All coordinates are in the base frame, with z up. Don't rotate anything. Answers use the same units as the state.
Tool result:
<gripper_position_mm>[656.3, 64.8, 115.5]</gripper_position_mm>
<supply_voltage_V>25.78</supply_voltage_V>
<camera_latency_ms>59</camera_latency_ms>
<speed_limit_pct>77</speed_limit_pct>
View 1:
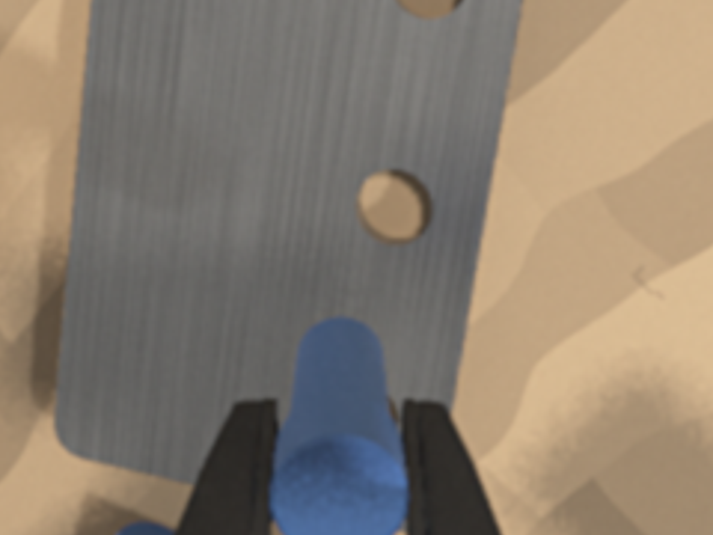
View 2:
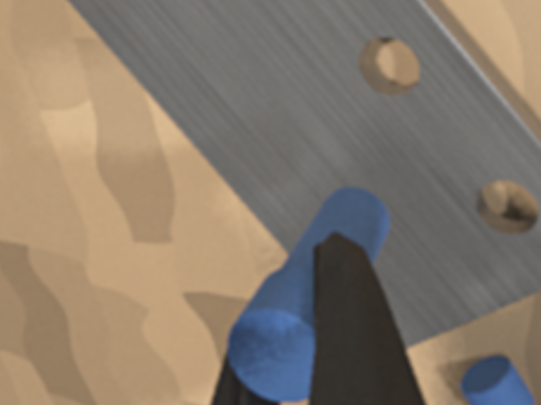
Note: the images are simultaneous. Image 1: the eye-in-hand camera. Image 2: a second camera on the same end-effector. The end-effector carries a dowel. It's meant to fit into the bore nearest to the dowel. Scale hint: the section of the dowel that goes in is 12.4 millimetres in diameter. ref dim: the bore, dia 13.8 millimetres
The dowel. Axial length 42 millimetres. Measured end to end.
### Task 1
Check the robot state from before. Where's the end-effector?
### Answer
[656.3, 64.8, 115.5]
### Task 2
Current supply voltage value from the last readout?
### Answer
25.78 V
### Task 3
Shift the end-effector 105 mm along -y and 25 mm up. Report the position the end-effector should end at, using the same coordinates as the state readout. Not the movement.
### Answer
[656.3, -40.2, 140.5]
